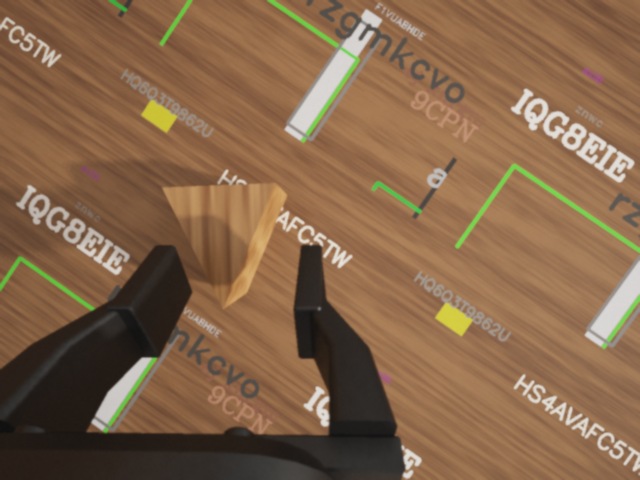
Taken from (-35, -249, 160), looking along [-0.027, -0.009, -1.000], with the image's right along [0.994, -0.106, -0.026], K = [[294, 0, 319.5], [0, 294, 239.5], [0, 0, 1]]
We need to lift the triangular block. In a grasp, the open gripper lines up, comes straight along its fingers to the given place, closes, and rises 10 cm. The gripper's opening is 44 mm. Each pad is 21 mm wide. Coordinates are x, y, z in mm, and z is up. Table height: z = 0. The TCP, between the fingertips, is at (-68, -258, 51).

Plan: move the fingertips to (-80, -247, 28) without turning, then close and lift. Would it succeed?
Yes.

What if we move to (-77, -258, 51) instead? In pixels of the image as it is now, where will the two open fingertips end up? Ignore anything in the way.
(162, 272) and (279, 272)

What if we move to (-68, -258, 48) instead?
(189, 269) and (303, 268)

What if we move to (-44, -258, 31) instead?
(259, 259) and (359, 259)

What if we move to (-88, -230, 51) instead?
(125, 199) and (241, 198)
